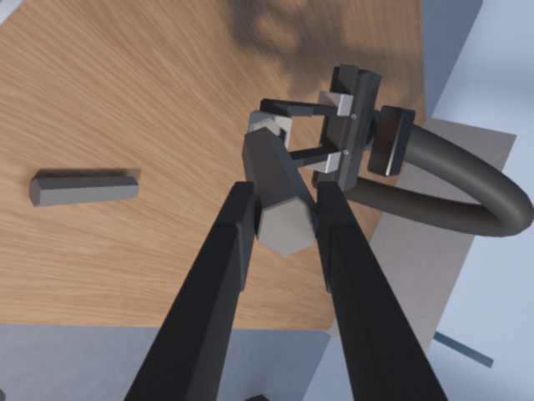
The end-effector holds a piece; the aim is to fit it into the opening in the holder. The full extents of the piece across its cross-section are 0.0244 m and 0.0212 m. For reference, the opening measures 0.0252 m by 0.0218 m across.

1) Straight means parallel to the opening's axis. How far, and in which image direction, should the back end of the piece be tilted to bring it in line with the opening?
10° to the left
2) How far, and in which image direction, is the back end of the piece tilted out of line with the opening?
10° to the right
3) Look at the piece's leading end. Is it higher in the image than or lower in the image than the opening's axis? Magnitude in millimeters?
Lower, 1.3 mm
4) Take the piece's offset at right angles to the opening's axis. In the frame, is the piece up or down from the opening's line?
It's down from the line in the frame.
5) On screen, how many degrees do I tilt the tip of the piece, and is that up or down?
9°, down
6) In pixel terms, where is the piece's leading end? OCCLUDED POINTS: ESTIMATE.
(261, 146)
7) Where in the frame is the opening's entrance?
(267, 139)
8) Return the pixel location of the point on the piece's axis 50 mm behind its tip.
(273, 182)
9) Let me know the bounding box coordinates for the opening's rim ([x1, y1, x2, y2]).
[249, 119, 285, 157]
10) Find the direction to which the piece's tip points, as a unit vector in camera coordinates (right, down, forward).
[-0.12, -0.45, 0.88]
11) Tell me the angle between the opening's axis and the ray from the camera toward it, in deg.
8 deg
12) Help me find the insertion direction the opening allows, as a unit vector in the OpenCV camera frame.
[0.05, -0.31, 0.95]
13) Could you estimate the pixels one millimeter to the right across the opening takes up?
1.6
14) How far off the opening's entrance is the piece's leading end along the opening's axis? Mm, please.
Hard to tell from nearly end-on: probably 19 to 42 mm. A look from the side would settle it.
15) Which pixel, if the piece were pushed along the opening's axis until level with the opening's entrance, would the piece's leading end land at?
(263, 141)
